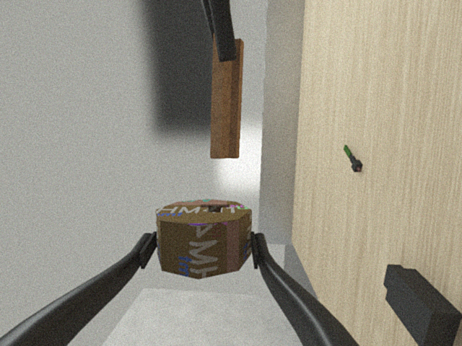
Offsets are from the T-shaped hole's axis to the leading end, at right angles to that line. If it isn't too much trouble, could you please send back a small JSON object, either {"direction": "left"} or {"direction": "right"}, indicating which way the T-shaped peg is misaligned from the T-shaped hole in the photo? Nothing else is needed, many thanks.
{"direction": "right"}
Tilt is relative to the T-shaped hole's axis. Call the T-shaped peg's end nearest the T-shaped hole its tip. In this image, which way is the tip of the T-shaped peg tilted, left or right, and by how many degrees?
Left, 2 degrees
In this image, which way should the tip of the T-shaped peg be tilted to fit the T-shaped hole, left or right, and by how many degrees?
Right, 2 degrees
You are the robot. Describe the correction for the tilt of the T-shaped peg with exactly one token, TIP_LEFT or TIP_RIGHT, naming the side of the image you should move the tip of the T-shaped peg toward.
TIP_RIGHT
